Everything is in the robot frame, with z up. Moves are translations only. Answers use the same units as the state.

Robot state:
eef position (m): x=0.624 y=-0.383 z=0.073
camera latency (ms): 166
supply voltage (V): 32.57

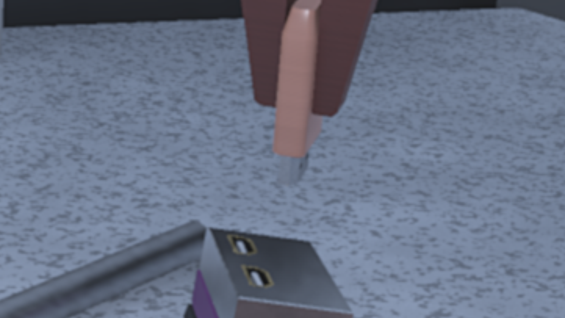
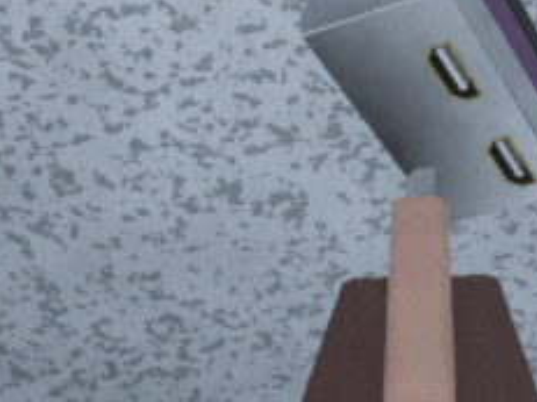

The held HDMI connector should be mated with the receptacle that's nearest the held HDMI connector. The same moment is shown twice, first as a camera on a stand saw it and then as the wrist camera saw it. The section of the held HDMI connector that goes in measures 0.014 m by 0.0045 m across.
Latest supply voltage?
32.57 V
